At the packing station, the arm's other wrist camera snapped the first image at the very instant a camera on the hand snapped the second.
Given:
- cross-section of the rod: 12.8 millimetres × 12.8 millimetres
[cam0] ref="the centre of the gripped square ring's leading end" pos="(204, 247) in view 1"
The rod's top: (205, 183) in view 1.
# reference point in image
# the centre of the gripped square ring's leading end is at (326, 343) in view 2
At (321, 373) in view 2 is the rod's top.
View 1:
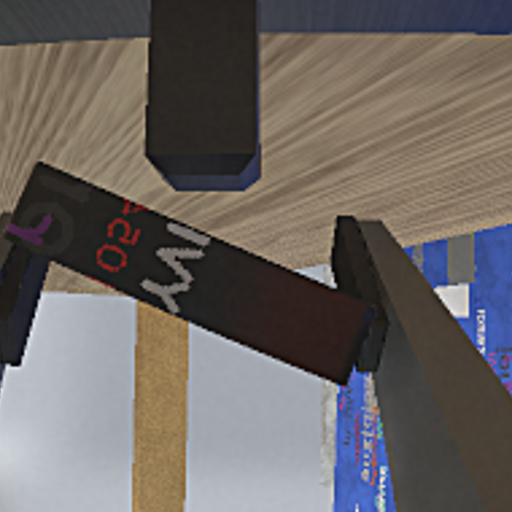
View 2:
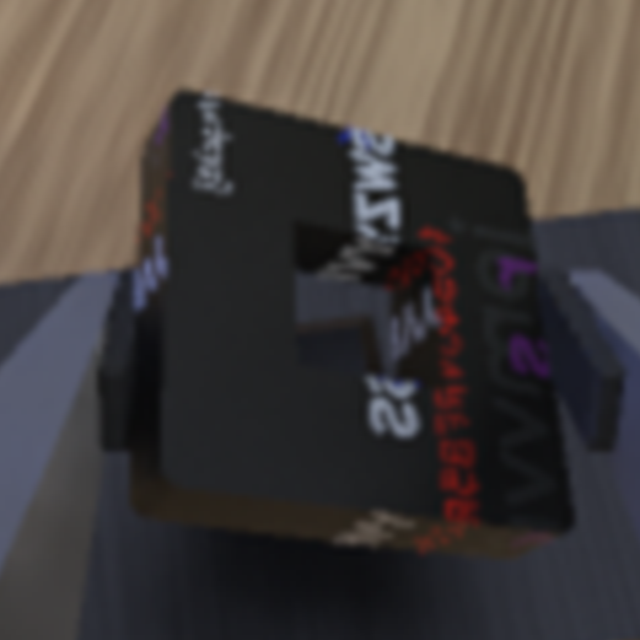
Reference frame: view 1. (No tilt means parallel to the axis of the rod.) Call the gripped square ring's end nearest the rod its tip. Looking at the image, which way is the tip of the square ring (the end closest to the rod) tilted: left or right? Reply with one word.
right
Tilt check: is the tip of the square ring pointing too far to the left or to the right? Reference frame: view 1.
right
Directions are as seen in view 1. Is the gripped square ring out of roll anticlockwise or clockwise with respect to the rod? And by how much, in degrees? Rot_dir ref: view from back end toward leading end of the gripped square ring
Clockwise, 8 degrees
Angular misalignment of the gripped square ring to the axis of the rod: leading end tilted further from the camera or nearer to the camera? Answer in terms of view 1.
Nearer
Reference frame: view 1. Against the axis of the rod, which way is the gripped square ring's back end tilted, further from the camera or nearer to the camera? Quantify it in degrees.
Further, 3 degrees
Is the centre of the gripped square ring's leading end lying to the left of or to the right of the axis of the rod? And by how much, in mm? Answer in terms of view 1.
0 mm
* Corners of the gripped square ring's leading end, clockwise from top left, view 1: (32, 157), (383, 308), (318, 306), (88, 206)
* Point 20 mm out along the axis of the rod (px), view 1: (202, 350)
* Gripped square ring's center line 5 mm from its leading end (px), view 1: (187, 286)
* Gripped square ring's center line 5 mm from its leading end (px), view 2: (351, 320)
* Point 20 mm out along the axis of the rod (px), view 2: (335, 283)
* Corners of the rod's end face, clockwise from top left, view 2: (269, 337), (358, 326), (374, 410), (283, 422)
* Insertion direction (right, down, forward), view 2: [0.00, 0.45, 0.89]
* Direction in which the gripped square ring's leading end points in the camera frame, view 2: [-0.38, 0.46, 0.80]
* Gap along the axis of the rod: 8 mm
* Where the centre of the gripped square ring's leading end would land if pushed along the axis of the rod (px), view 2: (321, 374)
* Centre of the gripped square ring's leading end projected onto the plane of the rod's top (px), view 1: (205, 183)
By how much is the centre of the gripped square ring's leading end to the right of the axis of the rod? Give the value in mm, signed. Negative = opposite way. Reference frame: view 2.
0
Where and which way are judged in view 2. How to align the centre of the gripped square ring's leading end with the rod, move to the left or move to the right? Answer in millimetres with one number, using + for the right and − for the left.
0
